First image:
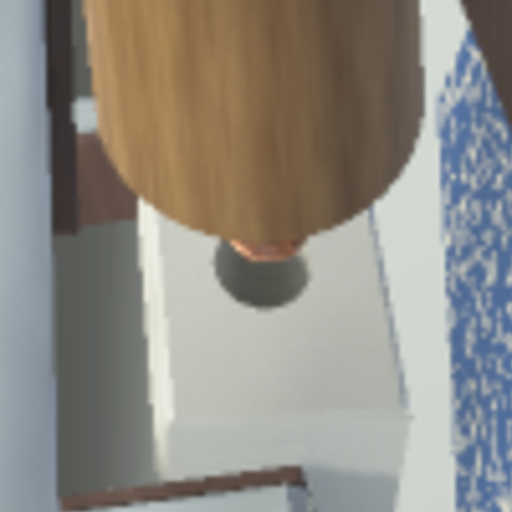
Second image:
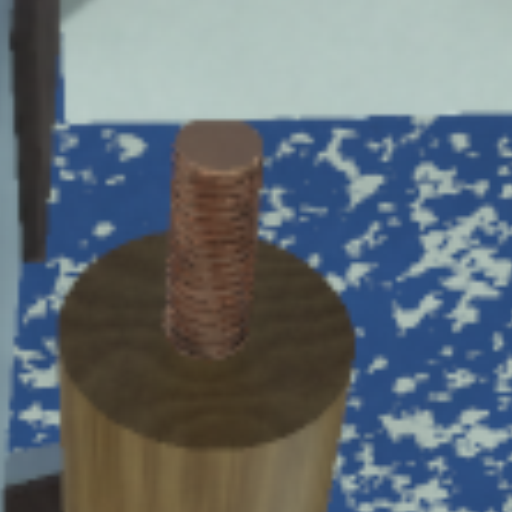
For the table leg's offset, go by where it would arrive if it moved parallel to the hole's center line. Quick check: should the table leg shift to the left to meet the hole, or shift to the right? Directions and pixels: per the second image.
It should shift to the right.
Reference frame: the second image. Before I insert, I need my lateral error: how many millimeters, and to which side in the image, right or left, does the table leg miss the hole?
3 mm, left
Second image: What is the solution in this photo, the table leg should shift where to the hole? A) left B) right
B
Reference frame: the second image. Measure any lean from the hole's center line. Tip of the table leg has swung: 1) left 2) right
2
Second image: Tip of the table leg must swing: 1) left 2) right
1
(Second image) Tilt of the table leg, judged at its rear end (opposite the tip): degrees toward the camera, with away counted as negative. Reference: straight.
5.3°
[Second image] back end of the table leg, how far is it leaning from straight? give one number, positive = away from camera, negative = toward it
-5.3°
